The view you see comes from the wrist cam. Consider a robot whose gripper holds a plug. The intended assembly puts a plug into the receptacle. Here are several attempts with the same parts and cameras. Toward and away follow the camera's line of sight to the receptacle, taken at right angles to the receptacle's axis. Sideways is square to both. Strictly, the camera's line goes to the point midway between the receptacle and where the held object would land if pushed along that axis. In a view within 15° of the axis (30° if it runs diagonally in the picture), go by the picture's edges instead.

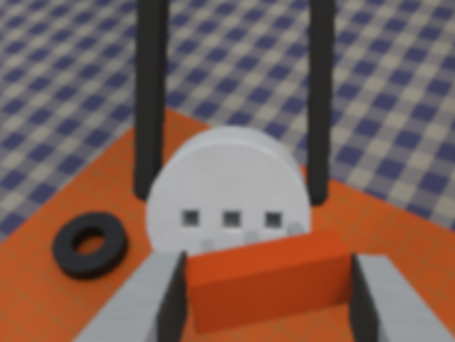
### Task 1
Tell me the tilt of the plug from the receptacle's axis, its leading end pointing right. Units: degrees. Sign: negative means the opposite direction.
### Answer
-11
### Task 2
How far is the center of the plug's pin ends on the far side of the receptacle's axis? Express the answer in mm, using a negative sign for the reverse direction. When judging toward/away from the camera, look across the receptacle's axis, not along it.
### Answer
1
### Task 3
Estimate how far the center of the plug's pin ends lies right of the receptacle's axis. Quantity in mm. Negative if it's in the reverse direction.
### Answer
6
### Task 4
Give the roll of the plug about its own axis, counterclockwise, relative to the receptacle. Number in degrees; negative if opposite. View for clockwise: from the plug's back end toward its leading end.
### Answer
9
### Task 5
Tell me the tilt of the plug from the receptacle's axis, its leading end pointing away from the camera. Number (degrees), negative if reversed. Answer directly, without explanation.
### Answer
-2
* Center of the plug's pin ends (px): [251, 237]
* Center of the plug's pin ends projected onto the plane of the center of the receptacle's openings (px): [252, 225]

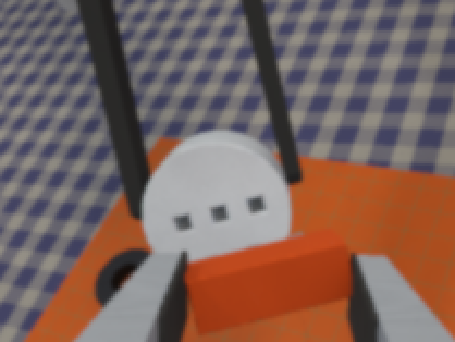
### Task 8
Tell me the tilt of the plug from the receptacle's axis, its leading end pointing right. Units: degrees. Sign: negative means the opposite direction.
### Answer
-7
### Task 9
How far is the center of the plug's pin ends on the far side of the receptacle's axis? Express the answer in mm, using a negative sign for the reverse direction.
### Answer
0
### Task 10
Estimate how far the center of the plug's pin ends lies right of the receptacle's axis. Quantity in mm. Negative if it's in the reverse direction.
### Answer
12
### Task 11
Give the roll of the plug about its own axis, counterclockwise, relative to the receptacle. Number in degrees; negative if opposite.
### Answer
-3
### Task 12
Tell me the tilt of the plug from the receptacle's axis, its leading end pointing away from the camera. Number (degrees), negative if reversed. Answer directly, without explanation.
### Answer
6
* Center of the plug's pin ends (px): [254, 250]
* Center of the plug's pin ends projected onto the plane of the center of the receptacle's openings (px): [256, 221]

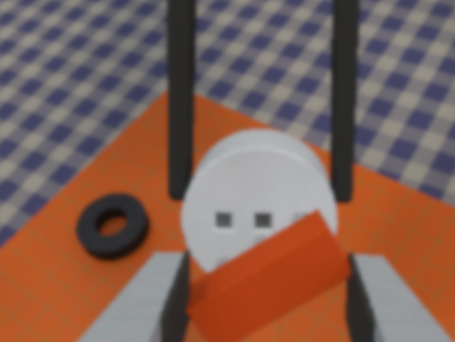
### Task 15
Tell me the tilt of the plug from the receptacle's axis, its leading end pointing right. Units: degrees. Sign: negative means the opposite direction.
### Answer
-5
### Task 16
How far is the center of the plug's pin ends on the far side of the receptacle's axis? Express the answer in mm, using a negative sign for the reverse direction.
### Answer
-2
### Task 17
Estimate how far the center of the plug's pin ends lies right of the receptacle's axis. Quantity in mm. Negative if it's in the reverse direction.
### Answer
0
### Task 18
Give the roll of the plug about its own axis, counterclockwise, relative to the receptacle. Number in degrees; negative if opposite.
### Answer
31
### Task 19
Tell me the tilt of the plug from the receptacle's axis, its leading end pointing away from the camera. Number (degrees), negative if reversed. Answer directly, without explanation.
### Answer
3
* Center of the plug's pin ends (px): [261, 242]
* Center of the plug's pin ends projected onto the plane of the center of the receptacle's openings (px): [262, 216]

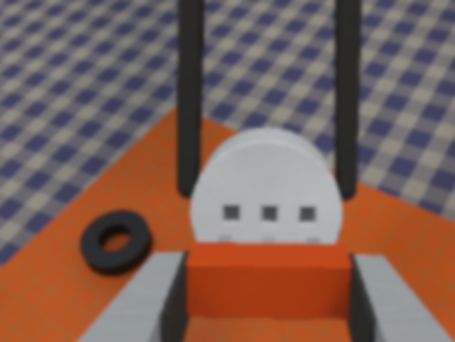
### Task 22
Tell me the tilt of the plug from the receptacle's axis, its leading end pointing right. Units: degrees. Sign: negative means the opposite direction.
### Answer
0
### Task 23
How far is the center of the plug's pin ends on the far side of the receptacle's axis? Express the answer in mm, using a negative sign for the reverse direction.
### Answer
0
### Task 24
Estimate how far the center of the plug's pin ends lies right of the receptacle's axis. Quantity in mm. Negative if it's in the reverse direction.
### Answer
0
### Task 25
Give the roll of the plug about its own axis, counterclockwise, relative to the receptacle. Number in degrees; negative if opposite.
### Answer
0
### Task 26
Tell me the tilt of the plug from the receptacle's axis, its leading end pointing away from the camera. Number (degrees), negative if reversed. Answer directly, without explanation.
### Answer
0
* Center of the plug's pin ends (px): [269, 242]
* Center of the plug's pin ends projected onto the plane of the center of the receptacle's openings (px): [269, 214]

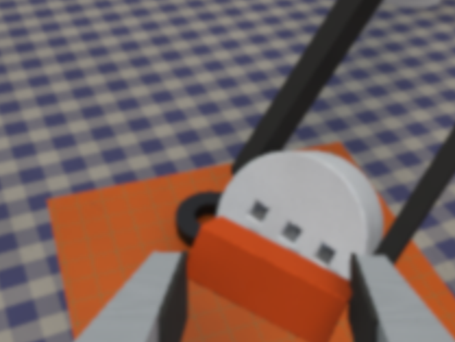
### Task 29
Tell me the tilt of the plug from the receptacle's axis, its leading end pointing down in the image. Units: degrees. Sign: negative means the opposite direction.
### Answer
-6
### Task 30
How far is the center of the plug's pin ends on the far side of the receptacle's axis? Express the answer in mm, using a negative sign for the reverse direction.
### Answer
-3
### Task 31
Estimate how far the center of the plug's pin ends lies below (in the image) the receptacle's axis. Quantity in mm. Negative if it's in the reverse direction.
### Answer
6
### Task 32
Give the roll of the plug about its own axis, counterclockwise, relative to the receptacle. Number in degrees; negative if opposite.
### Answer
4
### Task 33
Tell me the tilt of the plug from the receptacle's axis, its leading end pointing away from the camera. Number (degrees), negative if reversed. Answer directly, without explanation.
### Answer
6
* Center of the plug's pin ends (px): [291, 254]
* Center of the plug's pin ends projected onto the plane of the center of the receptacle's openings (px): [306, 248]
